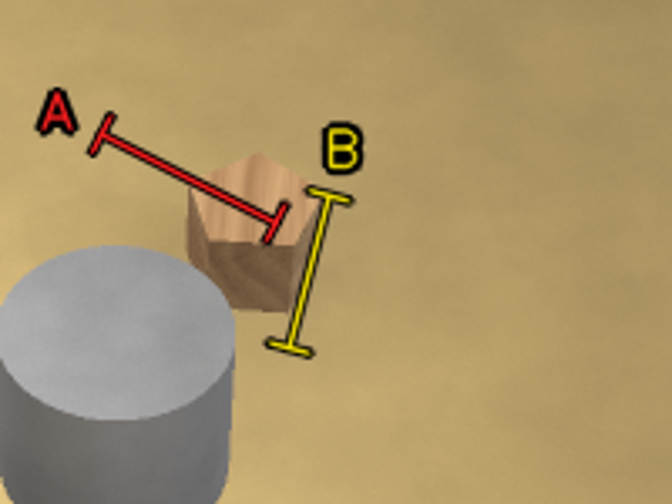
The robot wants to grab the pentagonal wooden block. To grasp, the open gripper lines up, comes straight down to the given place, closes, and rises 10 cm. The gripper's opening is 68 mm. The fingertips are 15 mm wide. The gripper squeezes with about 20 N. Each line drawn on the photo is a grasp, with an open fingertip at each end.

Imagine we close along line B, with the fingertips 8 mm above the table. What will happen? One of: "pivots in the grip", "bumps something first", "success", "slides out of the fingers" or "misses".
success
